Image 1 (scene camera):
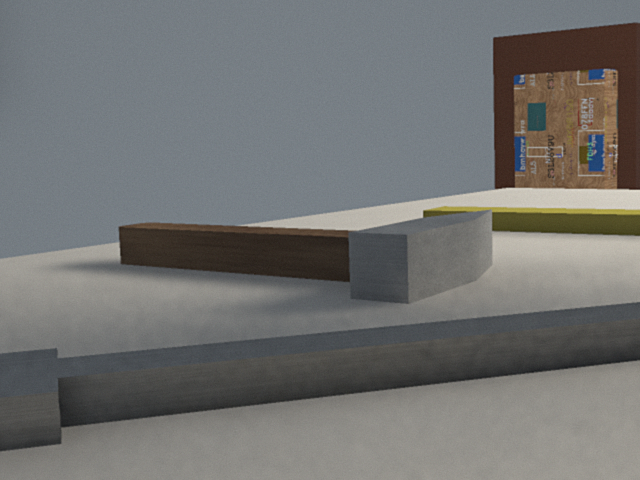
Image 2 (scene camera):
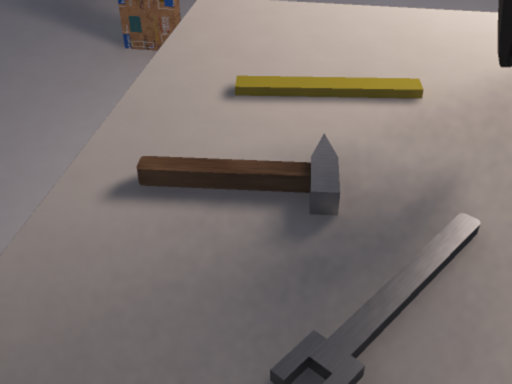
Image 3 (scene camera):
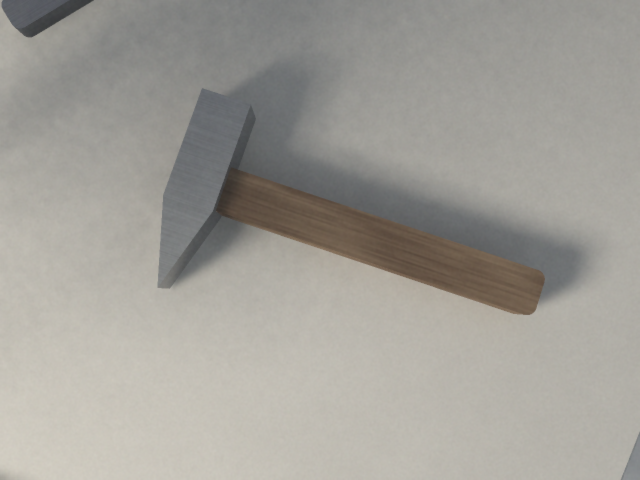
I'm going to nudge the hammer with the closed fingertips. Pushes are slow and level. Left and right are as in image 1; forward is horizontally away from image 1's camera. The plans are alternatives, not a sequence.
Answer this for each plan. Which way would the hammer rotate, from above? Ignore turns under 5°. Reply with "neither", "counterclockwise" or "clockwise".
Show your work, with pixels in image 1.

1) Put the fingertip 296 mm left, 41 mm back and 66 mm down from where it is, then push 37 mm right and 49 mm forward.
Center of mass: (410, 253)
Path: (323, 267) to (403, 248)
The line of the push goes through the center of mass.
That leaves almost no lever to turn it.
Answer: neither

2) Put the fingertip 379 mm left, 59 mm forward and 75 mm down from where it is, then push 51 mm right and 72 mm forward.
Center of mass: (410, 253)
Path: (162, 262) to (268, 242)
Looking along the push, its line passes 128 mm left of the center of mass.
Pushing on the left turns it clockwise.
Answer: clockwise

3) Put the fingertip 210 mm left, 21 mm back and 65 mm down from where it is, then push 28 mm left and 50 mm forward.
Center of mass: (410, 253)
Path: (523, 250) to (443, 239)
Looking along the push, its line passes 24 mm right of the center of mass.
Pushing on the right turns it counterclockwise.
Answer: counterclockwise

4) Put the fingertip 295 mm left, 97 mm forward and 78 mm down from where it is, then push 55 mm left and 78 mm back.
Center of mass: (410, 253)
Path: (324, 252) to (209, 278)
Looking along the push, its line passes 82 mm right of the center of mass.
Pushing on the right turns it counterclockwise.
Answer: counterclockwise

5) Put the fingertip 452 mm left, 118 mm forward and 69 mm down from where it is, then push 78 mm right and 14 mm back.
Center of mass: (410, 253)
Path: (53, 241) to (183, 239)
Looking along the push, its line passes 71 mm left of the center of mass.
Pushing on the left turns it clockwise.
Answer: clockwise

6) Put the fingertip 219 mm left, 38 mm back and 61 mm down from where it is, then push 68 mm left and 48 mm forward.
Center of mass: (410, 253)
Path: (508, 247) to (341, 239)
Looking along the push, its line passes 19 mm left of the center of mass.
Pushing on the left turns it clockwise.
Answer: clockwise

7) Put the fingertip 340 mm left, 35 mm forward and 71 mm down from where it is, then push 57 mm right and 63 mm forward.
Center of mass: (410, 253)
Path: (232, 257) to (344, 238)
Looking along the push, its line passes 79 mm left of the center of mass.
Pushing on the left turns it clockwise.
Answer: clockwise

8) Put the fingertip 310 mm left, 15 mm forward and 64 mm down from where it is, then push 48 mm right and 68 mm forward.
Center of mass: (410, 253)
Path: (291, 246) to (384, 227)
Looking along the push, its line passes 47 mm left of the center of mass.
Pushing on the left turns it clockwise.
Answer: clockwise
